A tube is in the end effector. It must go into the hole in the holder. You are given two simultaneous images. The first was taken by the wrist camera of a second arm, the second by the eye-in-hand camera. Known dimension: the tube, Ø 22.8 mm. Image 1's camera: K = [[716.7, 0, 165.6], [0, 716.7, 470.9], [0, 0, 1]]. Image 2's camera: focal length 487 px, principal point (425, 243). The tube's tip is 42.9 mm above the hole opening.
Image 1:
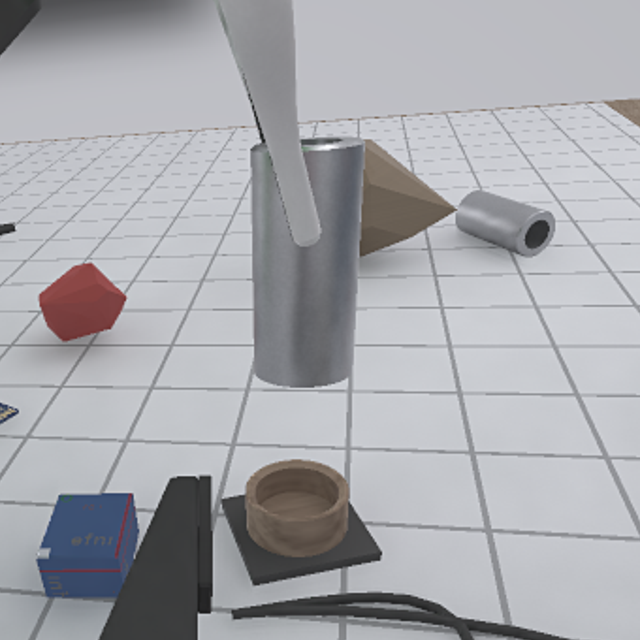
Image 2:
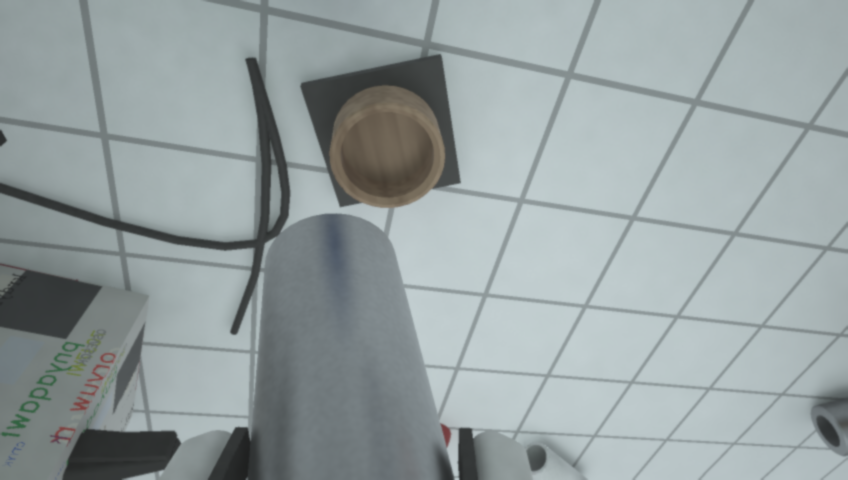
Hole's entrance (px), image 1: (296, 487)
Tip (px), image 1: (303, 369)
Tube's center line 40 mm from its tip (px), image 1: (306, 187)
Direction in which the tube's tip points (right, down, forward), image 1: [0.07, 0.88, 0.47]
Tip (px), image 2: (332, 267)
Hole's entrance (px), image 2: (387, 159)
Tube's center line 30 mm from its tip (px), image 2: (346, 414)
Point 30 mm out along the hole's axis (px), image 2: (392, 225)
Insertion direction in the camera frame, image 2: [-0.09, -0.58, 0.81]
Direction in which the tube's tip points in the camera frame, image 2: [-0.21, -0.59, 0.78]
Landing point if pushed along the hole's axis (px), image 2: (343, 160)
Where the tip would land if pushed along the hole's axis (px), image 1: (302, 512)
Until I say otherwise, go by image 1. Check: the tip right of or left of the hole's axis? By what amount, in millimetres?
Right, 2 mm
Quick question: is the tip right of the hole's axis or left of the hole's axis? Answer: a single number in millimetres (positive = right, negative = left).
2
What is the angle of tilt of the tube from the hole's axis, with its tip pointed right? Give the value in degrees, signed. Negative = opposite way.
-1
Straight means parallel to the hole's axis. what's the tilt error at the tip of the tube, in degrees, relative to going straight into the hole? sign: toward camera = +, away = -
+7°
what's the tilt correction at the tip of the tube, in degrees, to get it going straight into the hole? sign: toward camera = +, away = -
-7°
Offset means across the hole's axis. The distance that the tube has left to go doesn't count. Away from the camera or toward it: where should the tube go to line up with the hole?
Away from it
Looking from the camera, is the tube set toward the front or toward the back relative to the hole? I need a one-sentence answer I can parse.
It is set toward the front.
